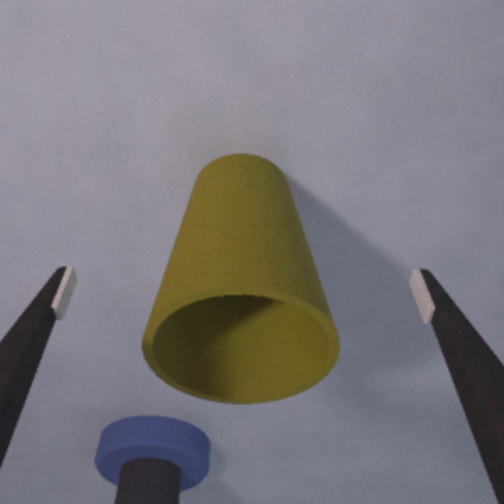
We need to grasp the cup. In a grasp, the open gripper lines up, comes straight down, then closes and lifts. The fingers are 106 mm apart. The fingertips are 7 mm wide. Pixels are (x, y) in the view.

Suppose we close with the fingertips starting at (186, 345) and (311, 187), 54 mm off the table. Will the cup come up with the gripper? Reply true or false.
true
